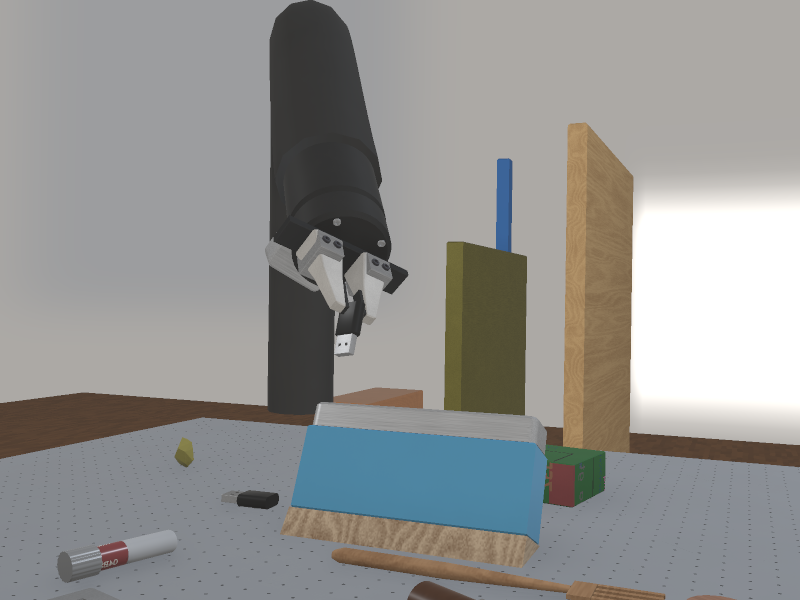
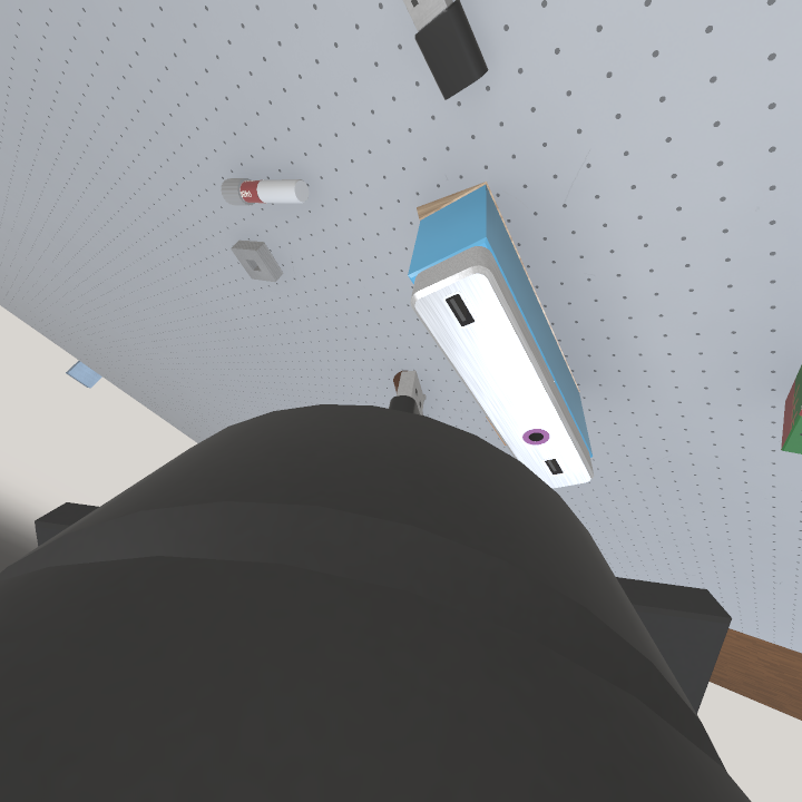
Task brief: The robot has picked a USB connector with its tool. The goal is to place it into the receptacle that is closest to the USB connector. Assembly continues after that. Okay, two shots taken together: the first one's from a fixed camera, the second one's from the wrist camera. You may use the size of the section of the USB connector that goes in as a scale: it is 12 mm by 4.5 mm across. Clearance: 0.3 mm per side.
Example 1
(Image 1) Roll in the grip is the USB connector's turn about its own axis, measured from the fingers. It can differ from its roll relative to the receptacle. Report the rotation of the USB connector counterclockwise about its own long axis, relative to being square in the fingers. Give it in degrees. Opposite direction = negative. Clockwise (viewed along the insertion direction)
+16
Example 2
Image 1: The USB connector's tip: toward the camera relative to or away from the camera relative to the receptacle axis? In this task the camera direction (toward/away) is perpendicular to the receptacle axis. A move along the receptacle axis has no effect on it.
Toward
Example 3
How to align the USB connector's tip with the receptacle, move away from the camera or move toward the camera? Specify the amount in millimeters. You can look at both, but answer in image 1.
Away, 13 mm
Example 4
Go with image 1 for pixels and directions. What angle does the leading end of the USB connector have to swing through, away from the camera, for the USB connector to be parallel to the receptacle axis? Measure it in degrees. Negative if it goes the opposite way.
+1
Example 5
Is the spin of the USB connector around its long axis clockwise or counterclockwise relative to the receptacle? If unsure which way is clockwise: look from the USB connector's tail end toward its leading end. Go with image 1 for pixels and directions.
Clockwise
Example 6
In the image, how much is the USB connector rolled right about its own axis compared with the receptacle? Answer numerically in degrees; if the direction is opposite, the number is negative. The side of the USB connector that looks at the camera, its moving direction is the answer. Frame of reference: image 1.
-18
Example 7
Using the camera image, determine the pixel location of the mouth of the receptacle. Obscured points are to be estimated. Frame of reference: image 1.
x=343, y=409
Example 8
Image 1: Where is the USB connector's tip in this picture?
x=343, y=354
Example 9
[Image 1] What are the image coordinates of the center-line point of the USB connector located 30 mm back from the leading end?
x=352, y=307
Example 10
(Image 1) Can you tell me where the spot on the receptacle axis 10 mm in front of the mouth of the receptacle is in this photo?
x=346, y=393
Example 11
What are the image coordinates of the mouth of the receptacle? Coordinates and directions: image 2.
x=460, y=310
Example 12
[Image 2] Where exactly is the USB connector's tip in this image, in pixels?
x=413, y=385
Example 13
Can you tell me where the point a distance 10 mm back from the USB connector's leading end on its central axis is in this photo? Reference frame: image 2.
x=409, y=409
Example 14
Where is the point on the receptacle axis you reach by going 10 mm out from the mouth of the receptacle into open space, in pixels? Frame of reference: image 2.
x=459, y=329
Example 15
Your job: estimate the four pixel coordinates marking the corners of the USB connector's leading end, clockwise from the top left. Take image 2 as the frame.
x=401, y=371, x=416, y=369, x=424, y=398, x=410, y=399
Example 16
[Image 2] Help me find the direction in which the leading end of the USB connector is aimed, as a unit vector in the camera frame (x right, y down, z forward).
[0.14, -0.71, 0.69]
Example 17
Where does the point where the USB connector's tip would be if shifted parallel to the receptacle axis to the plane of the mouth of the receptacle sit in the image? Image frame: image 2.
x=422, y=327
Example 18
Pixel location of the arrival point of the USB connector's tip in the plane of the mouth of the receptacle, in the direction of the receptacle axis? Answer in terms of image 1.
x=334, y=401
